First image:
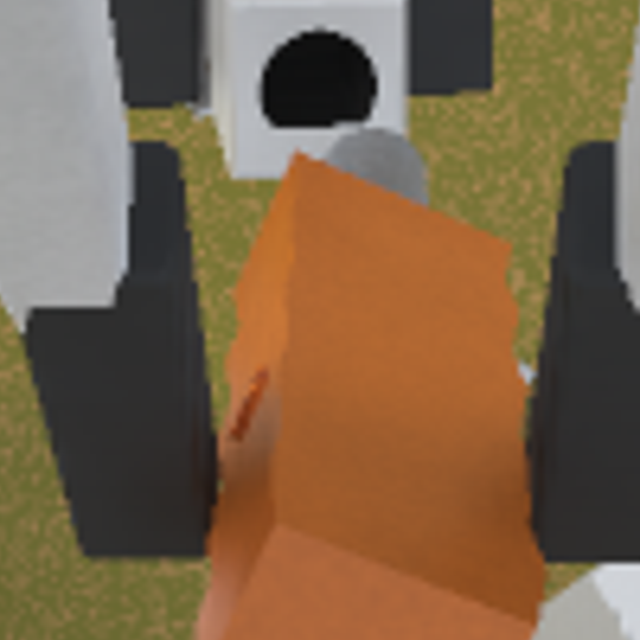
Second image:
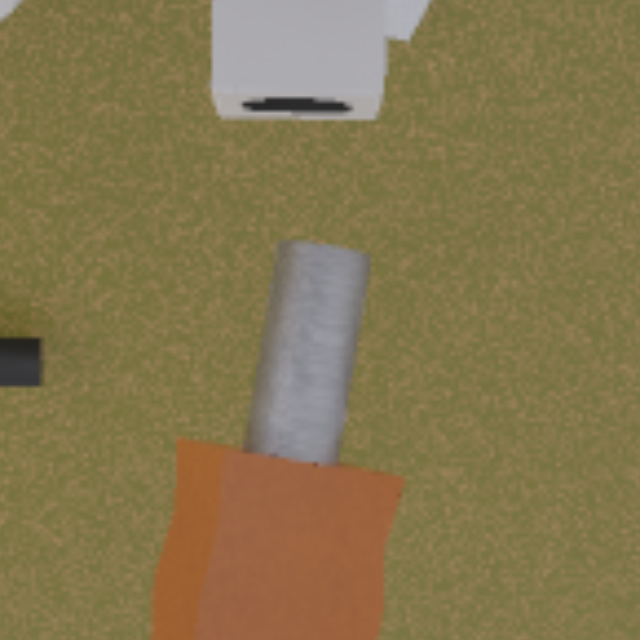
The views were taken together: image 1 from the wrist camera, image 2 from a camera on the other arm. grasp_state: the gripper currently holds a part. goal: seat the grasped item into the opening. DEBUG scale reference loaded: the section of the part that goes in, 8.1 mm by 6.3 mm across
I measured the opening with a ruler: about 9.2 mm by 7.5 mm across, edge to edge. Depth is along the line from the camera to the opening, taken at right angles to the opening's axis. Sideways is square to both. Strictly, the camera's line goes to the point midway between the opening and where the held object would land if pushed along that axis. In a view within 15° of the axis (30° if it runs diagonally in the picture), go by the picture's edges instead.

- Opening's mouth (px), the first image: (318, 90)
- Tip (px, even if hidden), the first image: (372, 179)
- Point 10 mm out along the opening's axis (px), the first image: (334, 133)
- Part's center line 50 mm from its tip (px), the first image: (370, 476)
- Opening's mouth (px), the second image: (297, 106)
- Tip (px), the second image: (325, 248)
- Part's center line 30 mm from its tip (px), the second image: (265, 606)
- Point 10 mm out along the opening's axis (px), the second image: (294, 228)
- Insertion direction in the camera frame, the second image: [0.03, -1.00, 0.05]
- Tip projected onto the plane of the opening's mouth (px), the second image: (328, 113)
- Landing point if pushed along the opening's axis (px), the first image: (352, 128)

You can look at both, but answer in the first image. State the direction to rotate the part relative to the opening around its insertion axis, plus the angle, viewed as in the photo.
counterclockwise, 24°

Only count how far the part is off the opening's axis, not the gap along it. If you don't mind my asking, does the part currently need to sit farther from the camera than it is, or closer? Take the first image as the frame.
closer

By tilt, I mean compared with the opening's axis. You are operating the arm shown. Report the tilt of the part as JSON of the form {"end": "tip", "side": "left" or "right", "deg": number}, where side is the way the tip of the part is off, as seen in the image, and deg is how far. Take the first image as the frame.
{"end": "tip", "side": "right", "deg": 8}

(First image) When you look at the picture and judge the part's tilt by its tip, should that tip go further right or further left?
The tip should go further left.

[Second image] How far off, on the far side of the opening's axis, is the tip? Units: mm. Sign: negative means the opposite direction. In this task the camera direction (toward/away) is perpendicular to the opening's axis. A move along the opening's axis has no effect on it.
3

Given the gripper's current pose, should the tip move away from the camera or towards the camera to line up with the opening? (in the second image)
Towards
